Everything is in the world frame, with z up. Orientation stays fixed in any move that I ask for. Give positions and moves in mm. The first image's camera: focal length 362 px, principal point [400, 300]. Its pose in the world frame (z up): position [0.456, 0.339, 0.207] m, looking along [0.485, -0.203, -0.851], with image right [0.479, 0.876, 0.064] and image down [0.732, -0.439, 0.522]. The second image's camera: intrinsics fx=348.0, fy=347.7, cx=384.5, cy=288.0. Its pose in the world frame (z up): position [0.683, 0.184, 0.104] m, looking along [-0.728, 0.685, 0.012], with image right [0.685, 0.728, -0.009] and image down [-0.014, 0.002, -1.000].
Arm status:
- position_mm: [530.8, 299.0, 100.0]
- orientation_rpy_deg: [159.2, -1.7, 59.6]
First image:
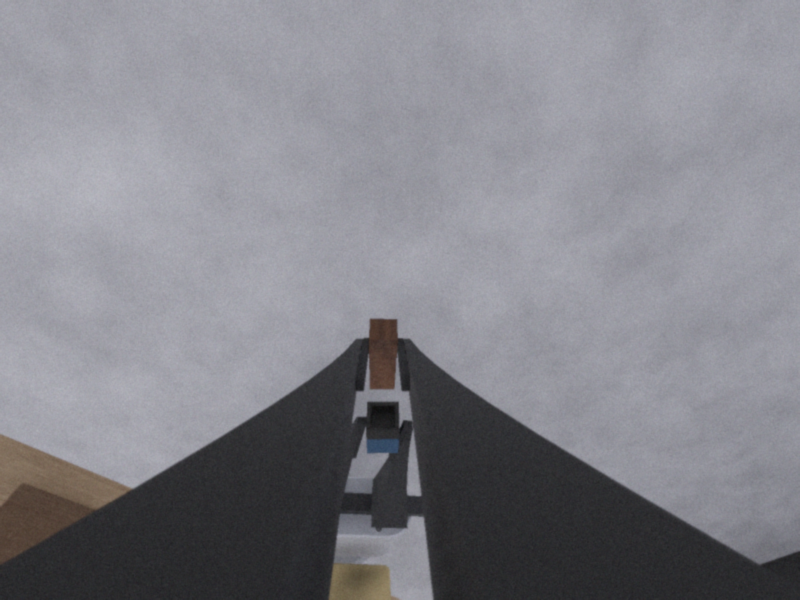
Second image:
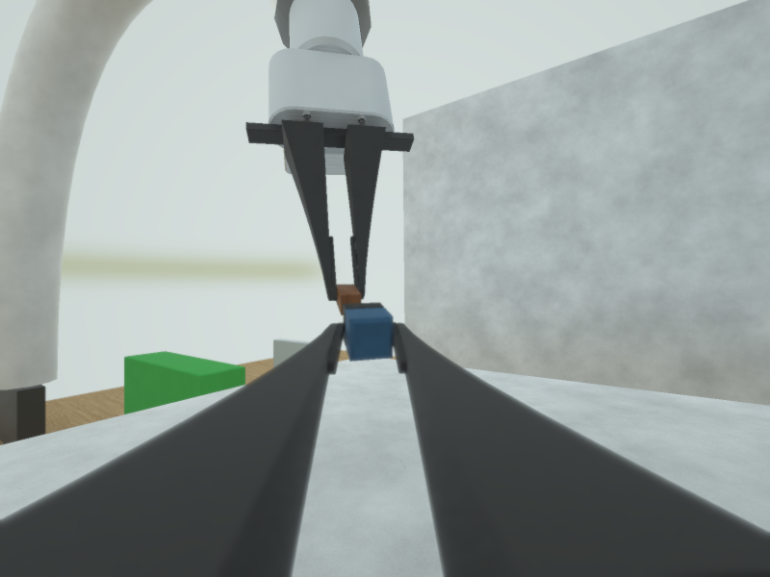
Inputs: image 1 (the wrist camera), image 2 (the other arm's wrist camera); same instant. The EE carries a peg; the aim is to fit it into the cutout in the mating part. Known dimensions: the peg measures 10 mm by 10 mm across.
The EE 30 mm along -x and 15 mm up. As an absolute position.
[500.8, 299.0, 115.0]
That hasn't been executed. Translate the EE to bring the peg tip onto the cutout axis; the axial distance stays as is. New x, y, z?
[531.1, 299.5, 100.2]
